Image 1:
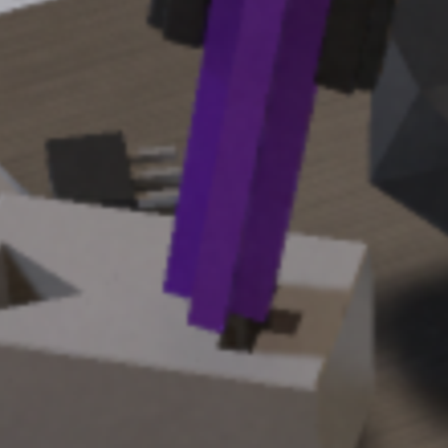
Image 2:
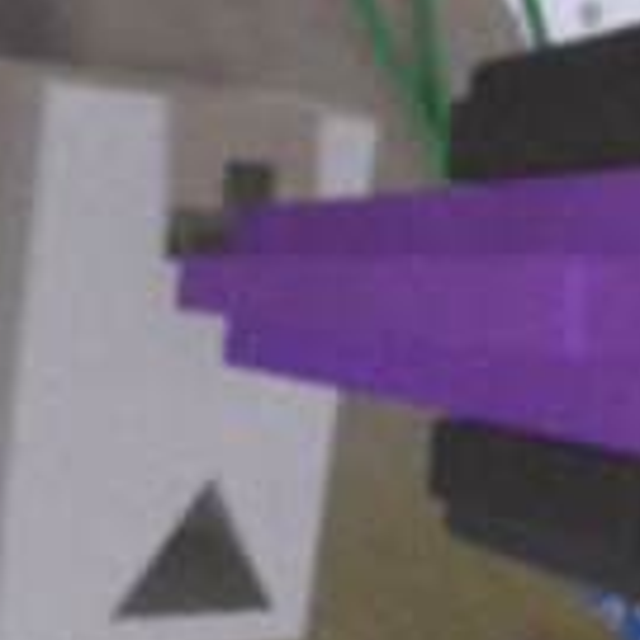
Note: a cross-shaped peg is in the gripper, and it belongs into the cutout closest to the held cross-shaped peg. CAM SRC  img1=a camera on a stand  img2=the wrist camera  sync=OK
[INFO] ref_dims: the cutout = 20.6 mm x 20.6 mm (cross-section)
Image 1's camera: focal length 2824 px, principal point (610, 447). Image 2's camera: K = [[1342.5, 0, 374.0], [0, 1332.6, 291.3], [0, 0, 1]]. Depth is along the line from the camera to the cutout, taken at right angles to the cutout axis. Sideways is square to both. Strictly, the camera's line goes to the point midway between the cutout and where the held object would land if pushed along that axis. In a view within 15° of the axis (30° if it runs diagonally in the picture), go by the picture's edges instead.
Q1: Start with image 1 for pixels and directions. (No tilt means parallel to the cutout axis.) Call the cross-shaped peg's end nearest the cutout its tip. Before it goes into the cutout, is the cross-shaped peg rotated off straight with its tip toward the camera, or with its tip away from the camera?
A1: It's rotated with its tip away from the camera.
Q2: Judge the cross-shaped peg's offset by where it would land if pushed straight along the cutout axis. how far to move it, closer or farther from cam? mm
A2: closer, 1.3 mm
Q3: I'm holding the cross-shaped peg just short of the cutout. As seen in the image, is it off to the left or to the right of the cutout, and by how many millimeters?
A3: To the left, 5.3 mm
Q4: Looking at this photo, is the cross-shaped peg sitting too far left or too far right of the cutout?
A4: It's sitting too far left.
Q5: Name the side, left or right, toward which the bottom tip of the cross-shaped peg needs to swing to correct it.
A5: right
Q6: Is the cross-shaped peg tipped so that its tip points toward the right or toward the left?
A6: Its tip points toward the left.
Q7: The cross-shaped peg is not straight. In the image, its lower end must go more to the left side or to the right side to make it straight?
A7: right
